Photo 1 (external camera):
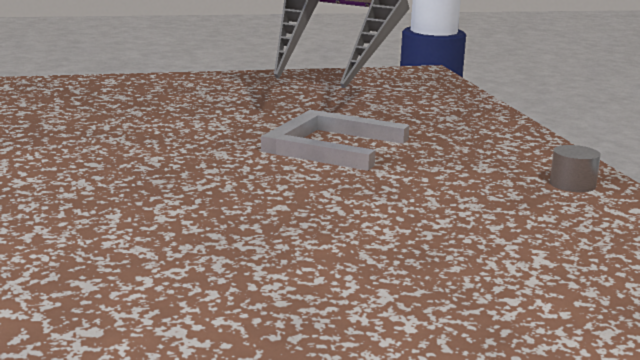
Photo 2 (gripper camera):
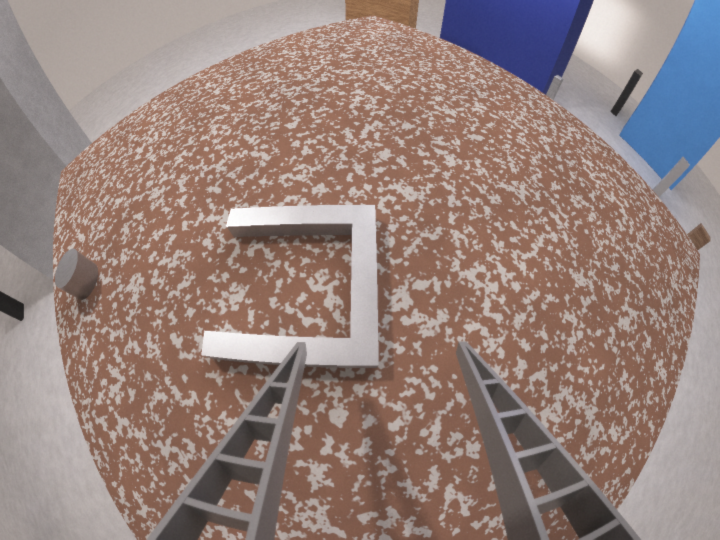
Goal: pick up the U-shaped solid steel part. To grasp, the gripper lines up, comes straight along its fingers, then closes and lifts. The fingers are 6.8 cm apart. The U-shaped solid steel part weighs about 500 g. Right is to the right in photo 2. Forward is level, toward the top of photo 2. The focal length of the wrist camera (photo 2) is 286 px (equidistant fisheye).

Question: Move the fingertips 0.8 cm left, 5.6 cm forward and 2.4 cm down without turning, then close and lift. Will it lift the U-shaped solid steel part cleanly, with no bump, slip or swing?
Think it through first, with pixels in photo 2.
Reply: Open fingertips: (306, 259) and (421, 260)
Their height above the table: 2.1 cm
Way in: clear.
Between the pads: nothing. They close 0.5 cm to the side of it.
Answer: No.

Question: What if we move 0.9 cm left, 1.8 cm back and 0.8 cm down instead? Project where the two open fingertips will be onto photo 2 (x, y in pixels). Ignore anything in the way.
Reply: (289, 387) and (435, 388)

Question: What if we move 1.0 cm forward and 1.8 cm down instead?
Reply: (313, 335) and (444, 334)

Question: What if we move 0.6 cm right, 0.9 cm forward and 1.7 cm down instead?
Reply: (324, 337) and (455, 336)

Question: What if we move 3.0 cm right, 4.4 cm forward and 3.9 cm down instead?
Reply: (370, 287) and (474, 287)
